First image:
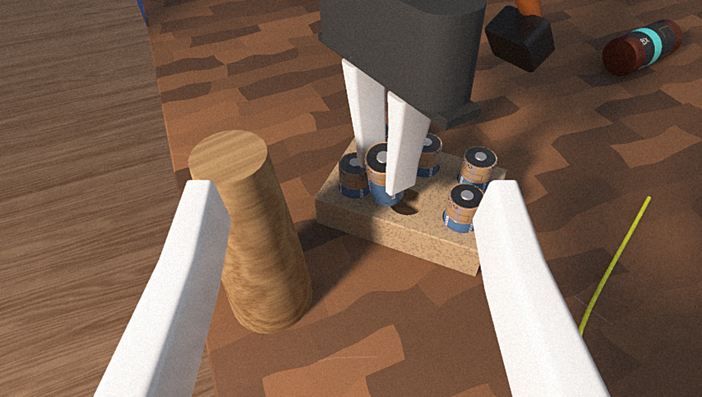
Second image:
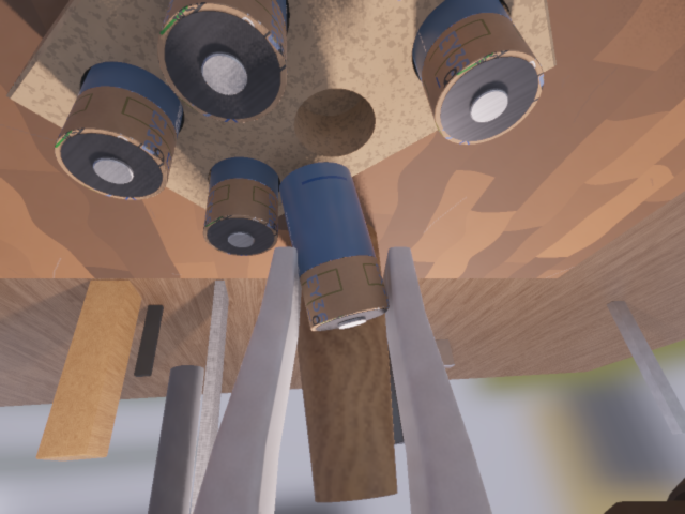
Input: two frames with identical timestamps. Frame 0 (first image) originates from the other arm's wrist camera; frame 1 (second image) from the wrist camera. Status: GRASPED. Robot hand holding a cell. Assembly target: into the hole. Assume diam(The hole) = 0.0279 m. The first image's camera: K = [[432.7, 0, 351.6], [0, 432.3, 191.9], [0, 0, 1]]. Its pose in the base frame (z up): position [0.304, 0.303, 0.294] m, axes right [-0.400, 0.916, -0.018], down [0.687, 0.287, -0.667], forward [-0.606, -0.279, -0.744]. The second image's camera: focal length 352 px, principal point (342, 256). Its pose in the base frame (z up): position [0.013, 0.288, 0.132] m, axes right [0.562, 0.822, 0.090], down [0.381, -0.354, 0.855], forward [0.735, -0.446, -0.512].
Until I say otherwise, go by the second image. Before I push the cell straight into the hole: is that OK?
No. Swing the cell's tail end 9.0 deg left and 13.1 deg to the near side, pivoting on its tip. Shift the cell 8.7 mm right and 13.3 mm to the near side. Then slide it straight in.

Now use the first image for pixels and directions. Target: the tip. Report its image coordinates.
(387, 191)

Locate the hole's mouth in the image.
(406, 201)

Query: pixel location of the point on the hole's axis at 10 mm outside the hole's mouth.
(407, 193)

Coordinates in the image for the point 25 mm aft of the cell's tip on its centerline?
(385, 175)

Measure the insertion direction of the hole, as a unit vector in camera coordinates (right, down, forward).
[0.02, 0.67, 0.74]

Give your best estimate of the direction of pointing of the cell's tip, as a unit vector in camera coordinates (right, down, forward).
[0.12, 0.45, 0.88]

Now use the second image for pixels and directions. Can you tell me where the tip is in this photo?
(315, 183)

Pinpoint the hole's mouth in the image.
(335, 126)

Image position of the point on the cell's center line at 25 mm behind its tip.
(332, 247)

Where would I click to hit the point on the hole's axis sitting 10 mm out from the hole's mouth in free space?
(337, 146)

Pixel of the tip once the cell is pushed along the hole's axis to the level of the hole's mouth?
(313, 157)

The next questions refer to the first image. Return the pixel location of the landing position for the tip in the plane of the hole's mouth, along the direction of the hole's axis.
(386, 202)
